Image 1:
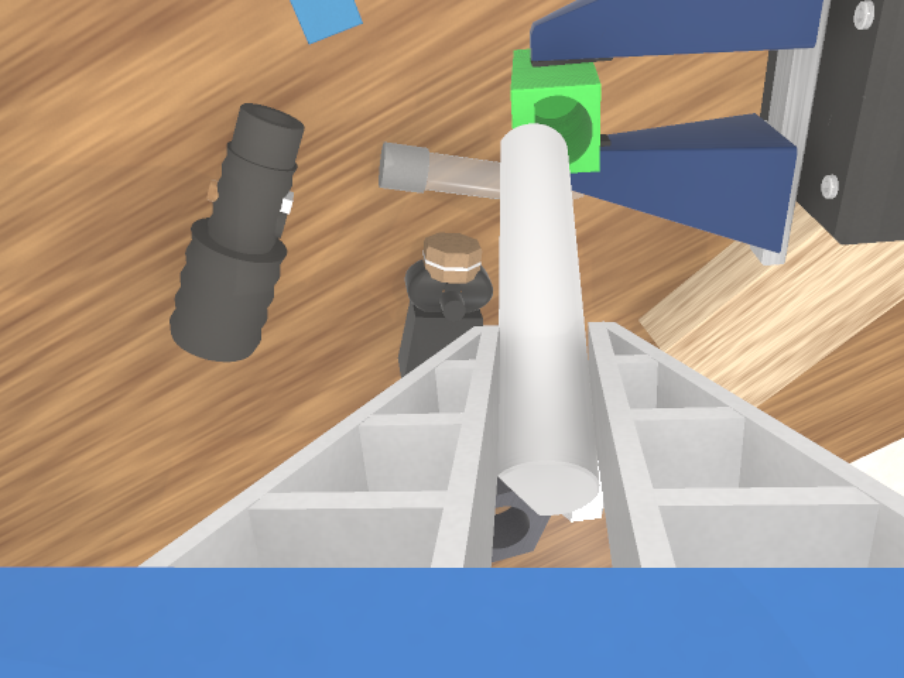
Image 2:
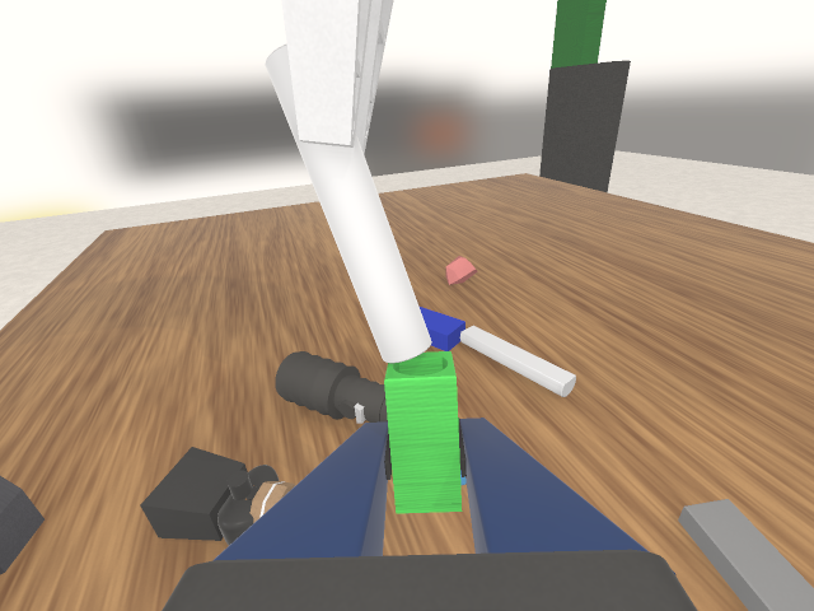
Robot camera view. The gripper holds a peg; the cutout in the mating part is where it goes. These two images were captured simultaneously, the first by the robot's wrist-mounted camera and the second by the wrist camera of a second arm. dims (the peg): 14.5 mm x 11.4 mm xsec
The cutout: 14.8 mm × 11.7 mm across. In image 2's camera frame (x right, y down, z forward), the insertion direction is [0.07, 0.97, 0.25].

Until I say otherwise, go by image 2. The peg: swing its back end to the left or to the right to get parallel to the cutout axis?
right

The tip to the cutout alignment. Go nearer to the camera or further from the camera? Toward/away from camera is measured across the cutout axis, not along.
nearer

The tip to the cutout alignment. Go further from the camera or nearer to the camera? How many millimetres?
5 mm nearer

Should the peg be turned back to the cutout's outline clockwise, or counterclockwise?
clockwise

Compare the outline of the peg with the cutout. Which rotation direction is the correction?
Clockwise

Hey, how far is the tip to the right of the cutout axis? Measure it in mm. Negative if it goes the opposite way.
-3

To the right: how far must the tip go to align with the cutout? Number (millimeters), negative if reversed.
3

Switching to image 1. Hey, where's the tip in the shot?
[532, 153]

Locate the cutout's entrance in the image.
[556, 132]

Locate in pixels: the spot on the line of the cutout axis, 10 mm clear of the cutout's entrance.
[557, 148]

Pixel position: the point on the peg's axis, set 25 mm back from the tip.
[535, 233]

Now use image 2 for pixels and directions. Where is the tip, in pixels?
[407, 350]

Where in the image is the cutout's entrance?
[420, 364]

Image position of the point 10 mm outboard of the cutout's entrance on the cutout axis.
[417, 328]

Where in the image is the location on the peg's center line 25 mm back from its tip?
[375, 266]

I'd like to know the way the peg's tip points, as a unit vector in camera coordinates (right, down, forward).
[0.34, 0.91, 0.23]

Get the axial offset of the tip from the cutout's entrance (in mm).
2

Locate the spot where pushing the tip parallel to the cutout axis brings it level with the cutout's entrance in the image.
[407, 357]

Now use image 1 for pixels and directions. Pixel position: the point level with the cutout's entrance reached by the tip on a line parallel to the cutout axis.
[532, 150]

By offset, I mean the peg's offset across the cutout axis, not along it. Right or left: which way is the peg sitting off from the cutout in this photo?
left

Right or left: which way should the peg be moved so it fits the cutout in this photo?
right
